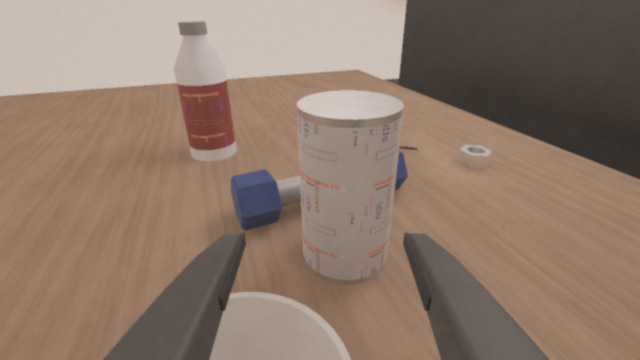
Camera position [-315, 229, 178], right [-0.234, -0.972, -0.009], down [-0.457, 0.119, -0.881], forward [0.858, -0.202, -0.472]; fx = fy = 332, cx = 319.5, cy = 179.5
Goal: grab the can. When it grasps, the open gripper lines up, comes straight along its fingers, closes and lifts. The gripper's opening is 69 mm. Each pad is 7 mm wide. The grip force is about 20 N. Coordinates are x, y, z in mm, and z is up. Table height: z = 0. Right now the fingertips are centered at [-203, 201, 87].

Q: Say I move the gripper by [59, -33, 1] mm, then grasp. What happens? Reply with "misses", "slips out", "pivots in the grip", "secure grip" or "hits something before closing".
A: slips out

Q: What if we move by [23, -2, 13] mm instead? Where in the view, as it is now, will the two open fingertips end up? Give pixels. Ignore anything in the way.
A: [245, 187] and [388, 186]

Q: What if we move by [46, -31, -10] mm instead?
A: [297, 196] and [414, 196]

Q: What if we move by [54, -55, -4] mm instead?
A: [333, 177] and [446, 176]

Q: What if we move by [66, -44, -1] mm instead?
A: [311, 165] and [420, 165]

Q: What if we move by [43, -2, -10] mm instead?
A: [248, 205] and [370, 204]

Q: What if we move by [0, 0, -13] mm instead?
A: [248, 261] and [400, 261]

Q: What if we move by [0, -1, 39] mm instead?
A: [236, 157] and [417, 156]
